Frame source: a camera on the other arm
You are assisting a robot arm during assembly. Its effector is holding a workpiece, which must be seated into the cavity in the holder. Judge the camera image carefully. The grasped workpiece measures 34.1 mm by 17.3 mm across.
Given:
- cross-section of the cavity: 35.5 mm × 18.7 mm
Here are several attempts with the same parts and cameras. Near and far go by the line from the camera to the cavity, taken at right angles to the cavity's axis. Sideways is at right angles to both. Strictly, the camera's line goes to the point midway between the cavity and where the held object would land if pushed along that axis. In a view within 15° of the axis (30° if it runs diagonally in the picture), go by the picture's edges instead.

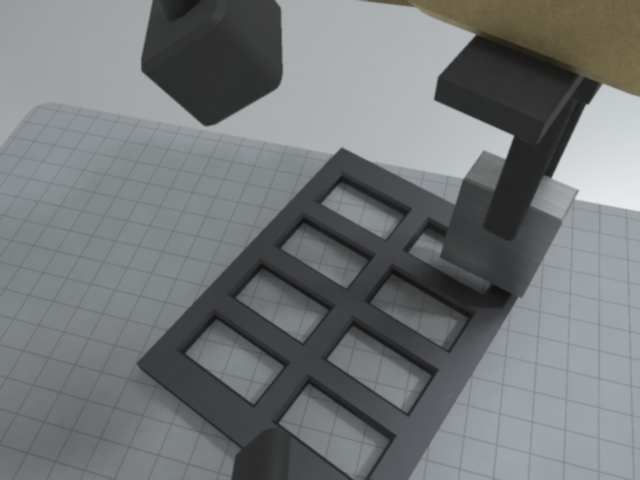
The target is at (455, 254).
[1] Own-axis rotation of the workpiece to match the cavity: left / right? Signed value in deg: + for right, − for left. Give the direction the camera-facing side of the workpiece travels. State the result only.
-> -3
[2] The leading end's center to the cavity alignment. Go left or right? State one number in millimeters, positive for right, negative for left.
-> -13.0
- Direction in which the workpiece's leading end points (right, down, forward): [-0.02, 0.62, 0.78]

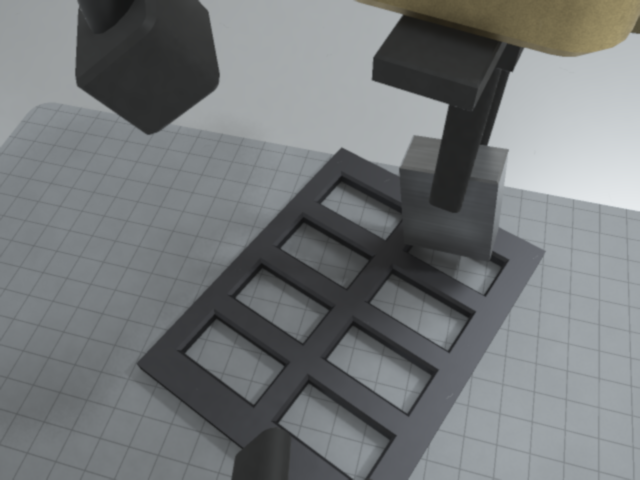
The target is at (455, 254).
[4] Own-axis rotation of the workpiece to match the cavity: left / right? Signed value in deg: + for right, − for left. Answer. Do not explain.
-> -14
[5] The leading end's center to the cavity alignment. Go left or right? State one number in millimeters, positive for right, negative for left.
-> 3.7
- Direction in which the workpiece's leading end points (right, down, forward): [0.16, 0.61, 0.77]

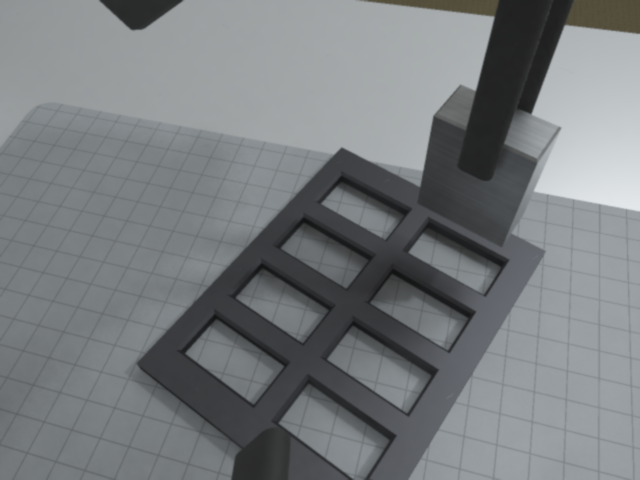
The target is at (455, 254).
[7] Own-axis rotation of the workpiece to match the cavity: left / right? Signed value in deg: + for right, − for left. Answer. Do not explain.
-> 0
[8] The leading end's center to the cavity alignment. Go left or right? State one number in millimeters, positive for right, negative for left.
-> 0.0
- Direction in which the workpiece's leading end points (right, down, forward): [0.02, 0.57, 0.82]

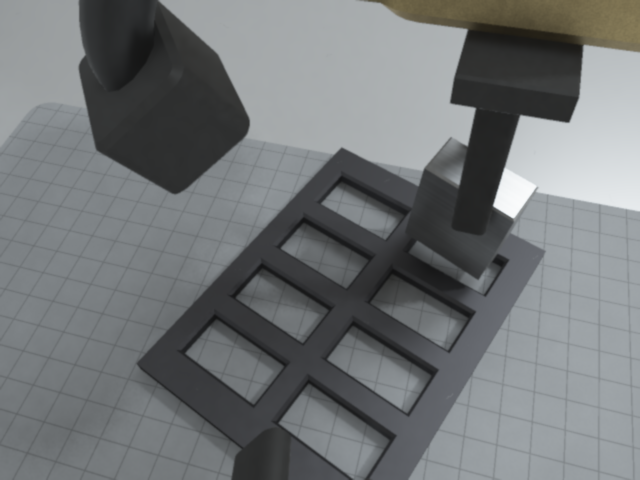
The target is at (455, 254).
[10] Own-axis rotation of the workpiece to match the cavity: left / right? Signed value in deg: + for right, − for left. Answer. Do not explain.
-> 2
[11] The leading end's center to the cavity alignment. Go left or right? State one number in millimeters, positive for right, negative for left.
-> 2.9
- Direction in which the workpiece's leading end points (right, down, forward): [-0.02, 0.49, 0.87]

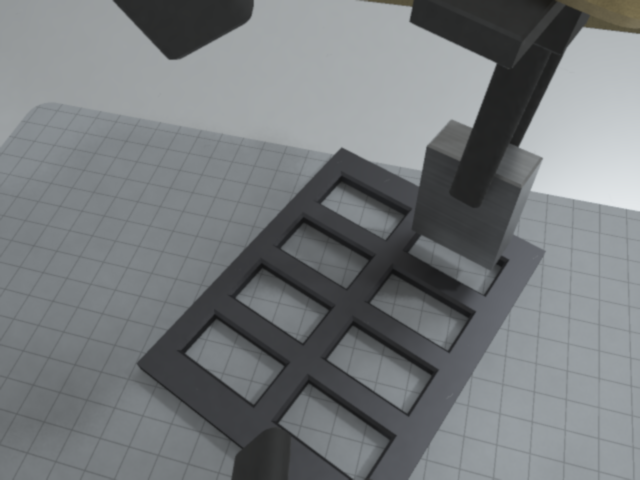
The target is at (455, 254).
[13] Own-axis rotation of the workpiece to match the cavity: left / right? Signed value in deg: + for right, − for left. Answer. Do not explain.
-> 0
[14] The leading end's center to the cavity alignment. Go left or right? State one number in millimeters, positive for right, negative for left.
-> 0.4
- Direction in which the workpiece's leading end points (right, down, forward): [0.01, 0.63, 0.77]

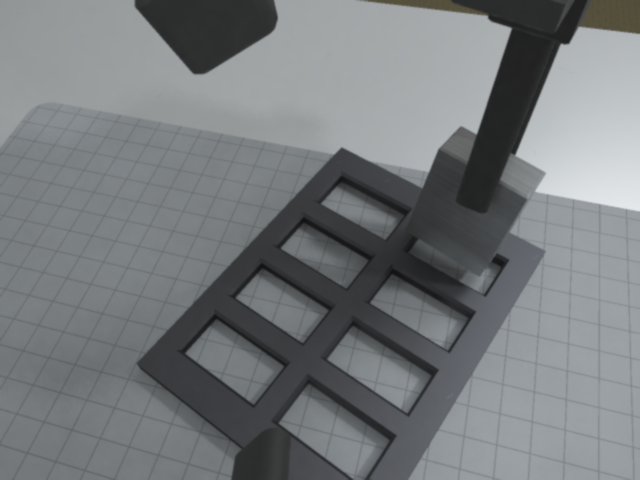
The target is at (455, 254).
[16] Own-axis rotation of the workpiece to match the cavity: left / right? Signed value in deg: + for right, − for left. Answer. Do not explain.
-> 1
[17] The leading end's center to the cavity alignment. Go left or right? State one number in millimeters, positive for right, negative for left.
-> 3.2
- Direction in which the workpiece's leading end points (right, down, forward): [-0.15, 0.63, 0.76]

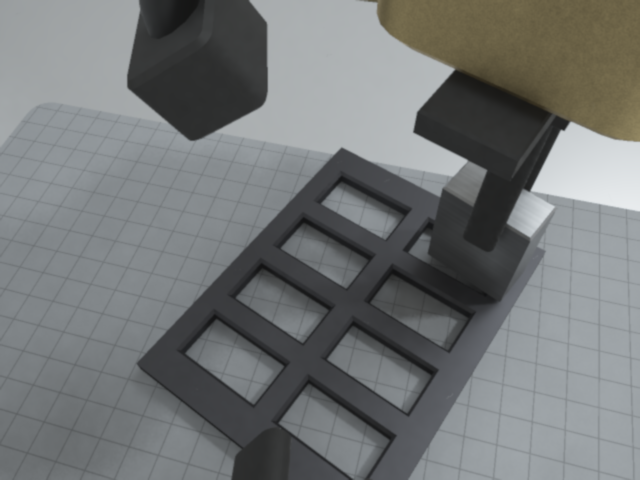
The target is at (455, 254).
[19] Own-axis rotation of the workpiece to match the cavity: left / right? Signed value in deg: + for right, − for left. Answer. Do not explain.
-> 5
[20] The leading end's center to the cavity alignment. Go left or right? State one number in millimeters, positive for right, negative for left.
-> -8.2
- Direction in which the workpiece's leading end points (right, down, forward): [0.04, 0.54, 0.84]

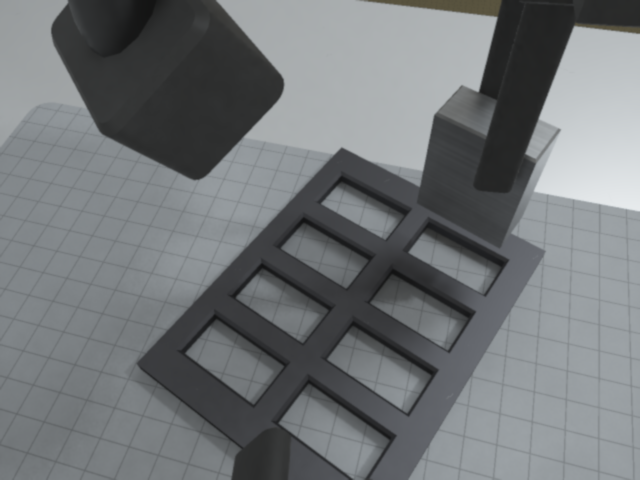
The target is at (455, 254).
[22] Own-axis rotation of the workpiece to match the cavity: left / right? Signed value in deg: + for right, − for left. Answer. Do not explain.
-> 1
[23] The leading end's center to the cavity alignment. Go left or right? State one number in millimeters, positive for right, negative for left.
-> 0.2
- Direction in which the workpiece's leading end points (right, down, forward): [0.01, 0.58, 0.82]
